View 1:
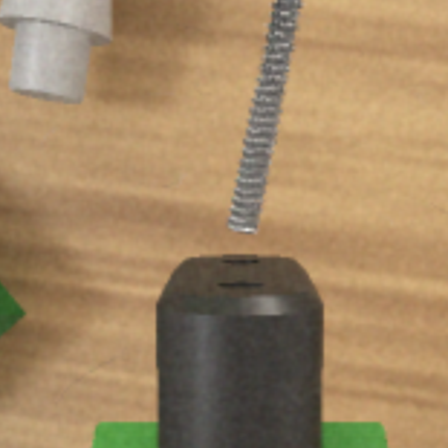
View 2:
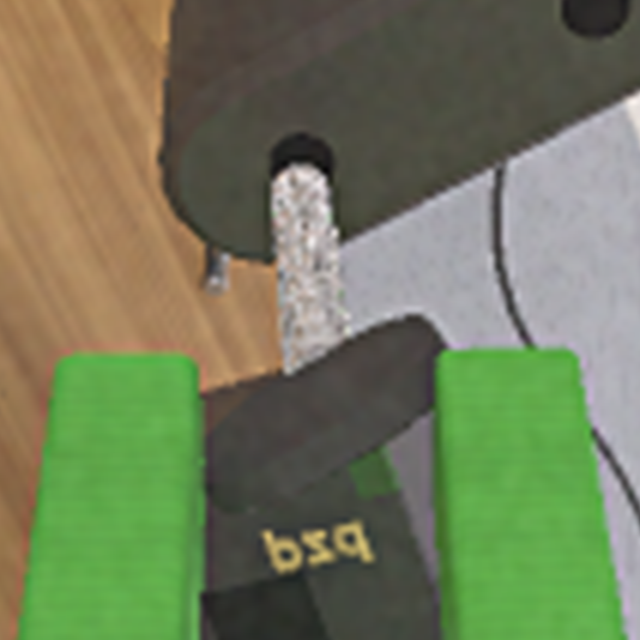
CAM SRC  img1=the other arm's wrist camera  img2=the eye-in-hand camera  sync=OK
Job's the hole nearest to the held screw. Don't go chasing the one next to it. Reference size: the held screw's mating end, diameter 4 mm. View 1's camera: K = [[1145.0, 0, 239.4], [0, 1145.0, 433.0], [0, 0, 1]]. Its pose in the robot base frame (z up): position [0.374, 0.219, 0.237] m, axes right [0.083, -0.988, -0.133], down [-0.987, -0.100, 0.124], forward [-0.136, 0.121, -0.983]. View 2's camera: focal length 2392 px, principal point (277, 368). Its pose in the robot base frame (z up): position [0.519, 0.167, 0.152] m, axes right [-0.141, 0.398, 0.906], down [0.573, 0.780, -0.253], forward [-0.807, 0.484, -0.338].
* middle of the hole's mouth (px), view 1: (240, 261)
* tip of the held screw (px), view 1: (241, 229)
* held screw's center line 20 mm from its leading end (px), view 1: (277, 54)
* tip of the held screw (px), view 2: (299, 190)
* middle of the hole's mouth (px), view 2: (301, 162)
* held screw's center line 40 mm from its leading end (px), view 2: (324, 418)
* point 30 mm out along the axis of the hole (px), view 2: (303, 423)
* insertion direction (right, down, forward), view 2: [0.00, -0.59, 0.81]
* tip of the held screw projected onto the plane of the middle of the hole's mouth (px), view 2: (299, 161)
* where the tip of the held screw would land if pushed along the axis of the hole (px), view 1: (241, 261)
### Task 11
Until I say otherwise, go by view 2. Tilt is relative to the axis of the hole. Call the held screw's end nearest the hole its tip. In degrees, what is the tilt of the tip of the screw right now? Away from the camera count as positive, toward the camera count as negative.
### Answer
+14°
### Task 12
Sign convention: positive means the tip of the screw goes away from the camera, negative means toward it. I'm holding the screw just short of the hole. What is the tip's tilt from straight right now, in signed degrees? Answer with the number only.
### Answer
14
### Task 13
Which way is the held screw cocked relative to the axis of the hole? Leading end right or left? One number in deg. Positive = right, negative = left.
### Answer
-2
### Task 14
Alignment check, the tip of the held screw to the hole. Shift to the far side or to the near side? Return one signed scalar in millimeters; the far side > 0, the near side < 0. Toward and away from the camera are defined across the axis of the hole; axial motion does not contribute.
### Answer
0.1
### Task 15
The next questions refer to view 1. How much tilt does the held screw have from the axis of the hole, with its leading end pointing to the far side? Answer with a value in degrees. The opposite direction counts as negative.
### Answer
9
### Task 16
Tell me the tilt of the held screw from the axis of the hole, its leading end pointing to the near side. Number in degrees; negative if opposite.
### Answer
-9
